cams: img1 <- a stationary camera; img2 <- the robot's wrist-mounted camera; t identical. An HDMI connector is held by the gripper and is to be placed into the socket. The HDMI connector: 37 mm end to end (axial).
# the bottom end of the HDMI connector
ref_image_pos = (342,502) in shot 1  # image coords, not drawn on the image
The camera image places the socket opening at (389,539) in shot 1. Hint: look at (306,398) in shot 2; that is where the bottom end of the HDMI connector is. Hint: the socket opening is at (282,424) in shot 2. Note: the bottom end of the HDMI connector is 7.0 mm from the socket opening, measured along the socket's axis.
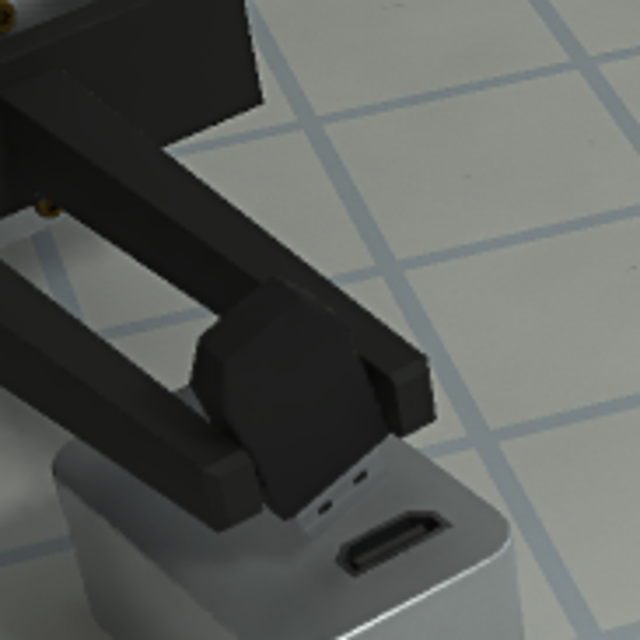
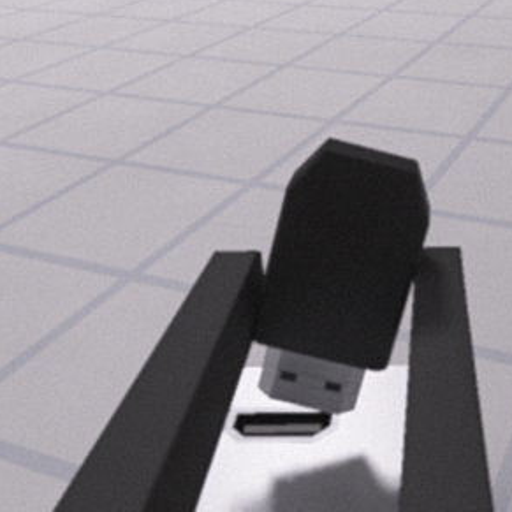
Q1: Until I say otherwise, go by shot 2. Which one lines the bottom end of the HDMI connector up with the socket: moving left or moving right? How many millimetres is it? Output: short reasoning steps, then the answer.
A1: Leading end at (306,398), socket at (282,424)
Gap along the axis ≈ 7.0 mm
Pushed straight in, it lands at (310,437)
Its miss has a component of 26.8 px right
Scale that way ≈ 7.16 px/mm
Offset = 26.8 / 7.16 = 3.7 mm
Final answer: 3.7 mm left

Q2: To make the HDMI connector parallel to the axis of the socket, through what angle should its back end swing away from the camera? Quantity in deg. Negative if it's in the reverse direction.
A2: -3

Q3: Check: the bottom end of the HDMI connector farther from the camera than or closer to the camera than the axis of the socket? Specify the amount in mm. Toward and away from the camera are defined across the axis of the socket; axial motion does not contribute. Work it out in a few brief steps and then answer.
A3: Shot 2: leading end at (306,398), socket at (282,424)
Shot 1: leading end at (342,502), socket at (389,539)
Let g be the gap along the axis, d the offset away from shot 2's camera, and s the offset to the right in shot 2
s ≈ 3.7 mm
In shot 2 it looks 2.6 mm out along the axis: 0.74 g + 0.67 d - 0.01 s = 2.6
In shot 1 it looks 5.6 mm out along the axis: 0.8 g - 0.42 d - 0.43 s = 5.6
Solving: g = 7.0 mm, d = -3.8 mm
Final answer: 3.8 mm closer

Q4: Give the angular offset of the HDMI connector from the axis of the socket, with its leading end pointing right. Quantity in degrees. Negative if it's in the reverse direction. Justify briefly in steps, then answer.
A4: Leading end at (306,398)
30 mm back along its center line: (359,203)
If it were straight, that would be at (285,208)
The difference has a component of 75.2 px right
At about 7.86 px/mm, that's 75.2 / 7.86 = 9.6 mm
Its back end leans asin(9.6 / 30) = 19° that way, so its leading end points left
Final answer: -19

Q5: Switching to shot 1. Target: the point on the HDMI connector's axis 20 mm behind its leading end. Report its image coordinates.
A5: (293,407)

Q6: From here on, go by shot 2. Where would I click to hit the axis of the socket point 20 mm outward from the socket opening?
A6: (267,309)

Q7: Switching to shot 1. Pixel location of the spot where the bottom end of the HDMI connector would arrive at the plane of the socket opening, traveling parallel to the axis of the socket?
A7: (349,545)
